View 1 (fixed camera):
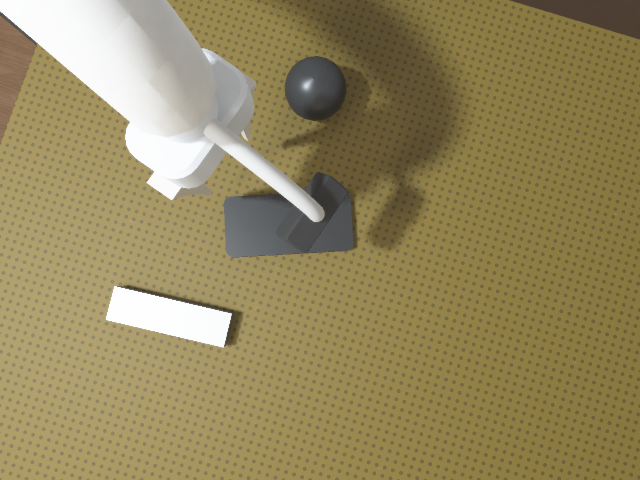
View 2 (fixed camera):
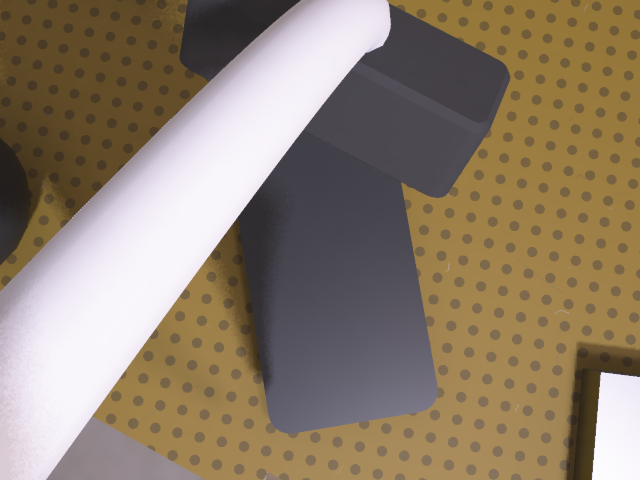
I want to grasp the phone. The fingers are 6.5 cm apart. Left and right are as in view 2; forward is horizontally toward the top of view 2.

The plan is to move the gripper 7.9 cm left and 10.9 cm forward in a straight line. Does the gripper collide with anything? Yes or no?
Yes
